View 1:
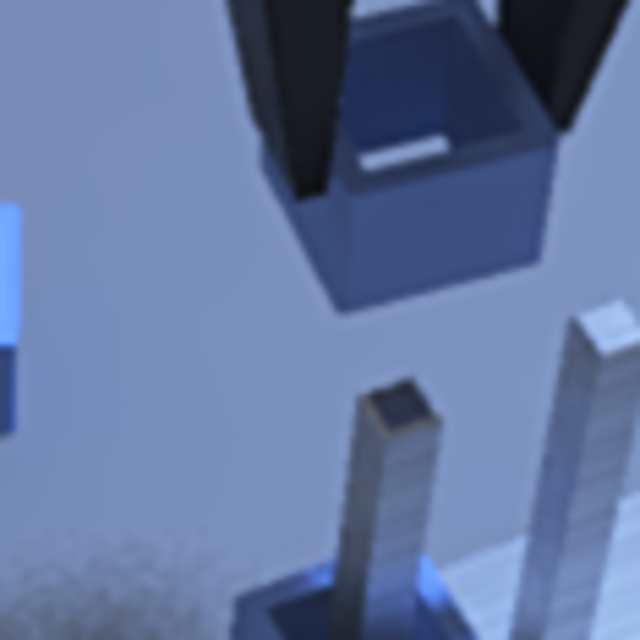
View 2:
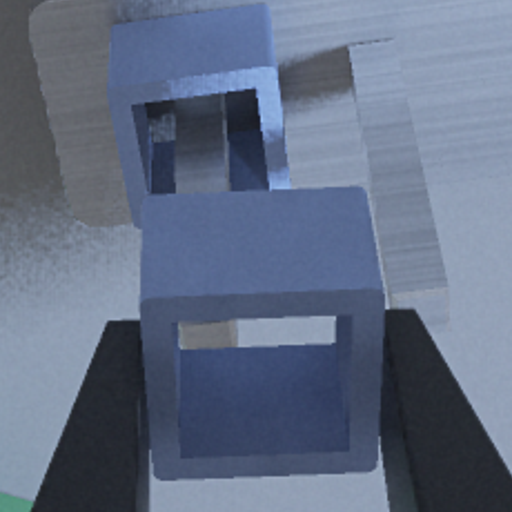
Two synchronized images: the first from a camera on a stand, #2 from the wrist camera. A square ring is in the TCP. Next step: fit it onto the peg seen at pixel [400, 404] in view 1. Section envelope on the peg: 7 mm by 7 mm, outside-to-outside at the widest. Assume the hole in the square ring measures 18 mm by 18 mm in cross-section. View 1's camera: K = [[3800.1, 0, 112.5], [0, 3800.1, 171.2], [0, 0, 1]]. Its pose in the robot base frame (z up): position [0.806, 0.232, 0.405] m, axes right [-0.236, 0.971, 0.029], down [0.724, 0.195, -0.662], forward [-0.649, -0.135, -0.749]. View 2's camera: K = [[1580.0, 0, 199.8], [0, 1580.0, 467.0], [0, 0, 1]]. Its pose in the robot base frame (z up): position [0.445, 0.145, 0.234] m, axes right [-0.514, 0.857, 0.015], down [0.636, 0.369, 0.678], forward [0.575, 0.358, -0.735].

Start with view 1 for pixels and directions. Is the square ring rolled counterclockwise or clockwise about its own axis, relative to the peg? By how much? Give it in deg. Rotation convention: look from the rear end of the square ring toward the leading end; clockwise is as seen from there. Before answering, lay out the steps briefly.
Across its leading end, its midline runs from (295, 238) to (499, 186)
Matched to the peg, that would run from (300, 246) to (494, 178)
So it's rolled about 6° clockwise
Final answer: Clockwise, 6°

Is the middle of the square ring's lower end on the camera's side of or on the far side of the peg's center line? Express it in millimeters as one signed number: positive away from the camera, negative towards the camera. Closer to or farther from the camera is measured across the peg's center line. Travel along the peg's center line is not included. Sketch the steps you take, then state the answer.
View 1: leading end at (398, 212), peg at (400, 404)
View 2: leading end at (256, 282), peg at (208, 342)
Let g be the gap along the axis, d the offset away from view 1's camera, and s the offset to the right in view 1
s ≈ -3.0 mm
In view 1 it looks 20.9 mm out along the axis: 0.62 g + 0.78 d = 20.9
In view 2 it looks -6.5 mm out along the axis: 0.62 g - 0.7 d + 0.37 s = -6.5
Solving: g = 11.4 mm, d = 17.8 mm
Final answer: 17.8

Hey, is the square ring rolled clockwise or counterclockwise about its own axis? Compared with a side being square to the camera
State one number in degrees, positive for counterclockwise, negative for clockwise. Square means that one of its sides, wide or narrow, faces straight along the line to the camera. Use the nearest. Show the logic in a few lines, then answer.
Across its leading end, its midline runs from (295, 238) to (499, 186)
Square to the camera, that would run from (288, 199) to (508, 225)
So it's rolled about 27° counterclockwise
Final answer: 27

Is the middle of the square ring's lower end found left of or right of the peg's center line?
Left
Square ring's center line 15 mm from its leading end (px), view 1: (409, 118)
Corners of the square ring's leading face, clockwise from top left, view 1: (255, 161), (456, 110), (544, 264), (337, 319)
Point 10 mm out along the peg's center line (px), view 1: (408, 347)
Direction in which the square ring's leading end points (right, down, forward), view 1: [-0.02, 0.68, 0.74]
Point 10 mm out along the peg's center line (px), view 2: (209, 393)
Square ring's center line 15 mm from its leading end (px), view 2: (261, 364)
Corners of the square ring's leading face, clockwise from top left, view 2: (141, 193), (367, 184), (361, 363), (154, 371)
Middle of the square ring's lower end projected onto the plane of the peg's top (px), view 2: (252, 225)
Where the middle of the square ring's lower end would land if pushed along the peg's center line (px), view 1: (390, 277)
